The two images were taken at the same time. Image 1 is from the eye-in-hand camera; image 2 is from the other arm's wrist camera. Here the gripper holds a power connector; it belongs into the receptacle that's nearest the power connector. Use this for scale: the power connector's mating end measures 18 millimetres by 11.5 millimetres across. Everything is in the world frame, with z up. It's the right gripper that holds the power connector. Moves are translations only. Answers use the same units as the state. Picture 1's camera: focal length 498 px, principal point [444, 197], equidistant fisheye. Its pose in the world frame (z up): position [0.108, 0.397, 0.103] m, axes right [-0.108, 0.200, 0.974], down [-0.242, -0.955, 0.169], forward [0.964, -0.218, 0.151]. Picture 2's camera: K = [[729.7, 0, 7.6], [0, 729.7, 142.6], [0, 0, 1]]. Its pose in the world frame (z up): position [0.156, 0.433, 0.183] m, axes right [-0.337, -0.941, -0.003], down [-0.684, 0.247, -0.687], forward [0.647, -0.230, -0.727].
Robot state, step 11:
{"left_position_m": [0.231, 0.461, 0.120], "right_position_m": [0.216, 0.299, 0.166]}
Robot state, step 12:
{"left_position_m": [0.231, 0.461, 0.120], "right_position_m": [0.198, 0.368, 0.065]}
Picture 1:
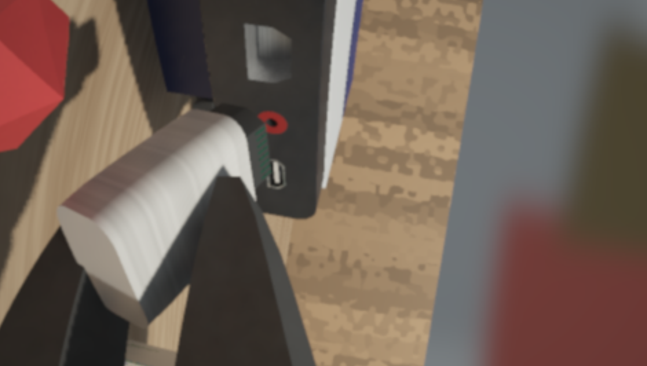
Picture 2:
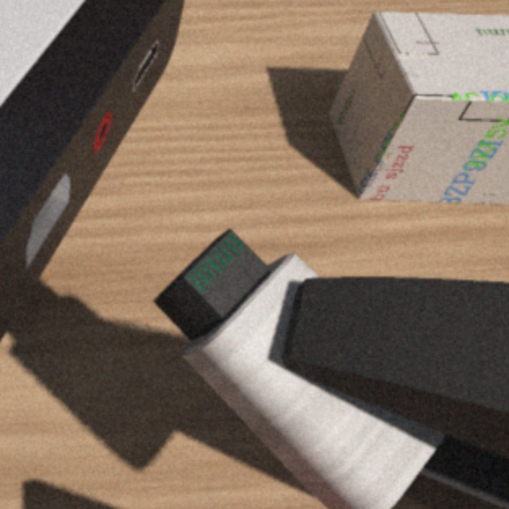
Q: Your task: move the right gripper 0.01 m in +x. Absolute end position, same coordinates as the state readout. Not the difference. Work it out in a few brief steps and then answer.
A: Now at [0.198, 0.368, 0.065]
Move by [0.010, 0.000, 0.000]
x: 0.198 + 0.010 = 0.208
y: 0.368 + 0.000 = 0.368
z: 0.065 + 0.000 = 0.065
Answer: [0.208, 0.368, 0.065]
